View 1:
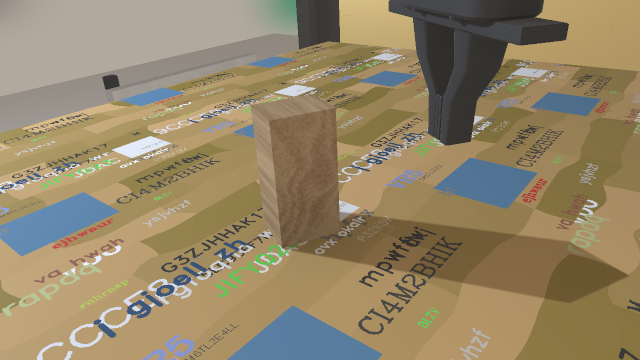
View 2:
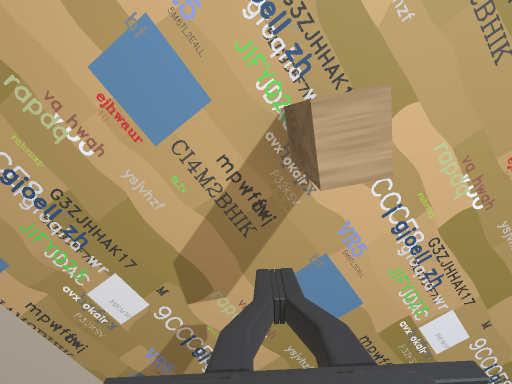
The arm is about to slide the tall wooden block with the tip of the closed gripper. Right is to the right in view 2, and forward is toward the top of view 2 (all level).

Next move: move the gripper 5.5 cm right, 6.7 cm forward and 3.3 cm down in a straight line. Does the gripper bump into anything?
Yes
